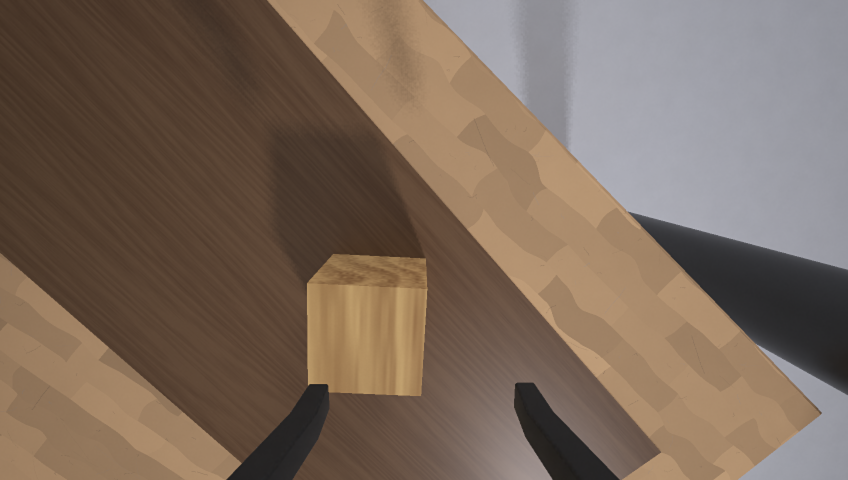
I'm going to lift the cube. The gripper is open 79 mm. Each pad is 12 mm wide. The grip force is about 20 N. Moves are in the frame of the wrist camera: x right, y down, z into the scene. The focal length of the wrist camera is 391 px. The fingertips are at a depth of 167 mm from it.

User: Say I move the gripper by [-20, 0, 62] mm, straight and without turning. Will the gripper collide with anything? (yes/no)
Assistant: yes

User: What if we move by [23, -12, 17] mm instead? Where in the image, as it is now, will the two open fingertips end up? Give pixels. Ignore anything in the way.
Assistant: [387, 356] and [556, 355]

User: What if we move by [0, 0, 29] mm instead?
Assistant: [343, 373] and [501, 372]
